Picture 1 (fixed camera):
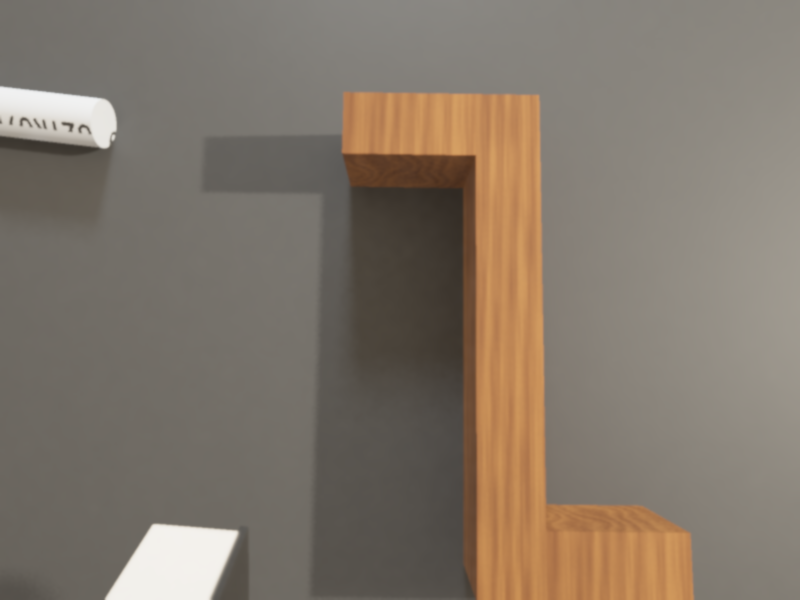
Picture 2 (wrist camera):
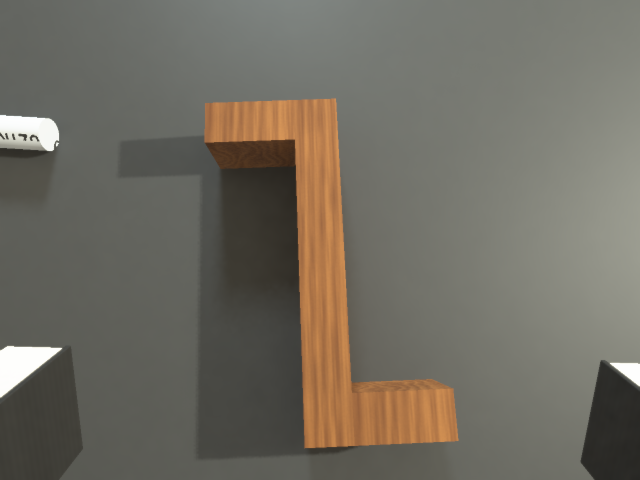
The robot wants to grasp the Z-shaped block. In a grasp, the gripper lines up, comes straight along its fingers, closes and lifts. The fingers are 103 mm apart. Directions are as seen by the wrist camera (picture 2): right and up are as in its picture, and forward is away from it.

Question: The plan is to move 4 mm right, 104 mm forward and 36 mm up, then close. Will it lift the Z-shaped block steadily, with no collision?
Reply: Yes.
